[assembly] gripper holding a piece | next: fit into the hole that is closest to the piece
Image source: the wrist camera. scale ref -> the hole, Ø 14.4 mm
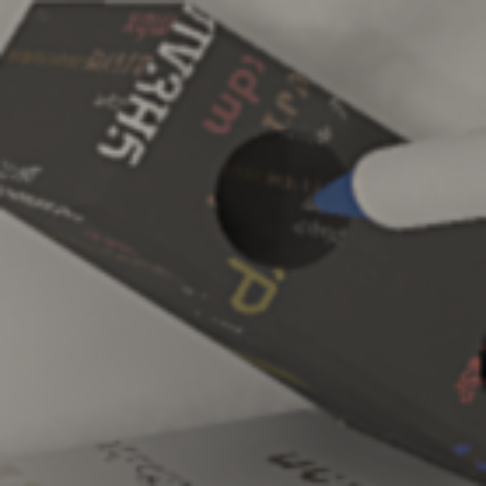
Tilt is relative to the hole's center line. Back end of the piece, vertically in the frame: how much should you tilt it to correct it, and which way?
13°, down
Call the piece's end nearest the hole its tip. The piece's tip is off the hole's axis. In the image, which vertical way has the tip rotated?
Down
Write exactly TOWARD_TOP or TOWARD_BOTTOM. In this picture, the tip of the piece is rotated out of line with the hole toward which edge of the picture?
TOWARD_BOTTOM
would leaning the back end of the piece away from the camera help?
yes
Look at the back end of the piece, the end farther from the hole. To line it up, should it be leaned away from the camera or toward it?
Away
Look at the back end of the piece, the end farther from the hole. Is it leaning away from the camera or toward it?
Toward it
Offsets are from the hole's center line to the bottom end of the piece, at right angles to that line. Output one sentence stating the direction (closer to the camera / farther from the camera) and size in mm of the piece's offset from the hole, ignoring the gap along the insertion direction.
The piece is 1 mm farther from the camera.
